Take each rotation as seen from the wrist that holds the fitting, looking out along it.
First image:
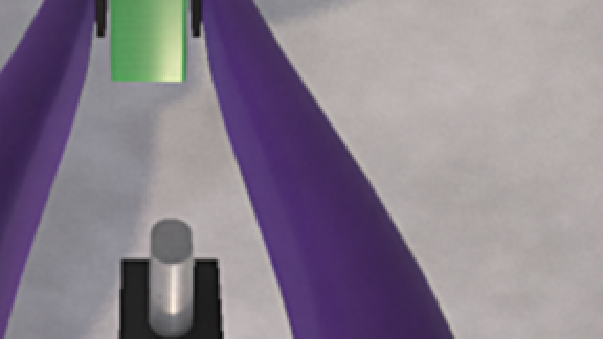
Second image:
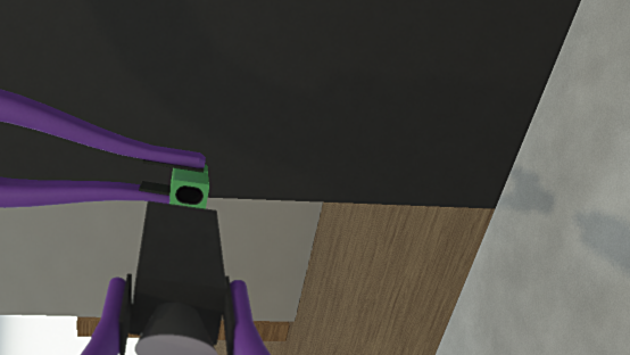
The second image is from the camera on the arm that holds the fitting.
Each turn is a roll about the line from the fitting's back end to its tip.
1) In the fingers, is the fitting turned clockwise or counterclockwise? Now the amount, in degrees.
7° clockwise
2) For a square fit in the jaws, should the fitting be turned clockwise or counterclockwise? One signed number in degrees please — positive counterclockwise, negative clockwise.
7
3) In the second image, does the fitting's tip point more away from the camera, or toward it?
away
